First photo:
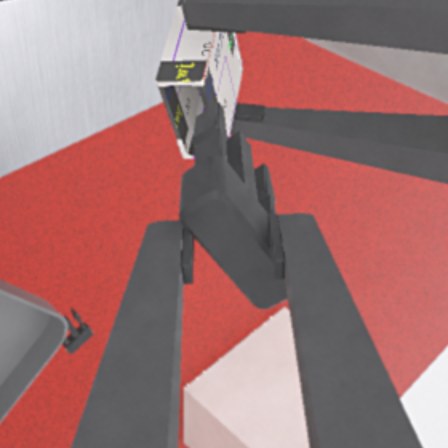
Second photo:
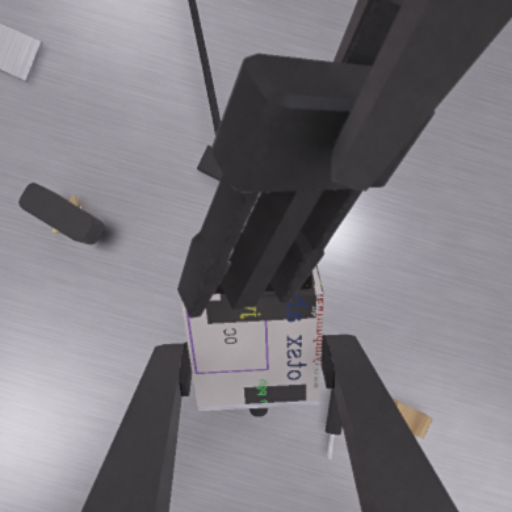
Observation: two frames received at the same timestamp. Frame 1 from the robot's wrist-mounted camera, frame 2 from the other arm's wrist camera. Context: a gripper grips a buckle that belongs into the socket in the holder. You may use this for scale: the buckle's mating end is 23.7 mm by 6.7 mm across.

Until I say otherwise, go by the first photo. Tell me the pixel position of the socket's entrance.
(191, 123)
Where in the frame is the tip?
(233, 144)
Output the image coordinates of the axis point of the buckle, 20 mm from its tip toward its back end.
(236, 188)
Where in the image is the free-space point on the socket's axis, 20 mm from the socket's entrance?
(175, 192)
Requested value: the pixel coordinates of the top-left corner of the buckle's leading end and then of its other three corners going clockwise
(194, 117), (219, 101), (269, 169), (246, 183)
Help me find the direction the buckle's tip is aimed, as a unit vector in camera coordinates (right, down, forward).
[-0.04, -0.54, 0.84]
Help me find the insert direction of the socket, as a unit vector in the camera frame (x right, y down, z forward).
[0.14, -0.83, 0.54]
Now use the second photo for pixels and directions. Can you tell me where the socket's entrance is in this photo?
(251, 280)
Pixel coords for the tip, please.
(235, 295)
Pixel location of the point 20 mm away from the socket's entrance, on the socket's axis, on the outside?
(246, 188)
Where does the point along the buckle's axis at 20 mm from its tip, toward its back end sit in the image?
(277, 217)
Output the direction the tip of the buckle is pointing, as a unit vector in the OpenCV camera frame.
[-0.34, 0.58, 0.74]
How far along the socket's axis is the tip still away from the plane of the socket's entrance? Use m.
0.0038 m
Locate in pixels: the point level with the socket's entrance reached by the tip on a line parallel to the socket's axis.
(237, 311)
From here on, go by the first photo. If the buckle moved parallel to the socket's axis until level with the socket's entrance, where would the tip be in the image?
(235, 131)
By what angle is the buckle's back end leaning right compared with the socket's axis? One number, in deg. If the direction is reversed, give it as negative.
5.8
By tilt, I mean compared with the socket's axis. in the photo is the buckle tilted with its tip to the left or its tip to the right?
left
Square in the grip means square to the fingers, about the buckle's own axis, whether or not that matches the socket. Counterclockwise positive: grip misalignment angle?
+31.5°
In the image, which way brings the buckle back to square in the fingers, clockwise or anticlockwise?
clockwise
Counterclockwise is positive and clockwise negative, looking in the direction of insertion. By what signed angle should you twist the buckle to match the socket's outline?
-26.0°
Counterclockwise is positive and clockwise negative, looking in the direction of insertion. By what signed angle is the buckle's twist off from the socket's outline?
+26.0°
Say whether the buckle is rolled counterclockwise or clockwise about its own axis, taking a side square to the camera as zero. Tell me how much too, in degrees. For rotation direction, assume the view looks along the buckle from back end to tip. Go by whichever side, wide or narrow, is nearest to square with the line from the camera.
30.2 degrees counterclockwise
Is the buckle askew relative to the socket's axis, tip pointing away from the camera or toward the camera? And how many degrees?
25.9 degrees away
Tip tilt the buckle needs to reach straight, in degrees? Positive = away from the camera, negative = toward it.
-25.9°
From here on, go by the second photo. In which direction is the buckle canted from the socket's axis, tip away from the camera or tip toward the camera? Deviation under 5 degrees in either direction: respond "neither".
Away
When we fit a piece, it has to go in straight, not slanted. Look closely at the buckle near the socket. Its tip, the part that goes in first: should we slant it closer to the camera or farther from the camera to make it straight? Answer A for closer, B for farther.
A
